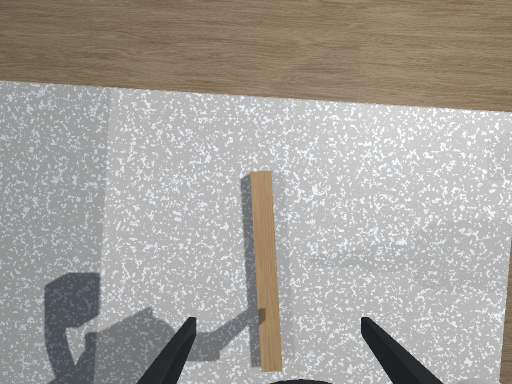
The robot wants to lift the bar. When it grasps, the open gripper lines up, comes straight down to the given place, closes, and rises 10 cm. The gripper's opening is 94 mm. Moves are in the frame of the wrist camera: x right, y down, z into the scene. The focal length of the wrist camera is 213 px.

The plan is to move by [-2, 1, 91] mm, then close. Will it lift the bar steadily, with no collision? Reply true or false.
true

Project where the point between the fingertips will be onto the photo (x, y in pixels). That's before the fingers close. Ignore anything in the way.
[266, 269]

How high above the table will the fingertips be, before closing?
7 mm

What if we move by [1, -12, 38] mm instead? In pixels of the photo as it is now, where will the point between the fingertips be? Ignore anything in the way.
[274, 277]

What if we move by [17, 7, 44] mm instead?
[293, 299]

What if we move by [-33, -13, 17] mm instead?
[225, 289]

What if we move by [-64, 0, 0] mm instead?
[166, 325]

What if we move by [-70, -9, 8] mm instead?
[161, 303]

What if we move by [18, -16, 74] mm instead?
[289, 257]

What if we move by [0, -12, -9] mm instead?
[280, 314]

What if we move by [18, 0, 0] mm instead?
[309, 325]
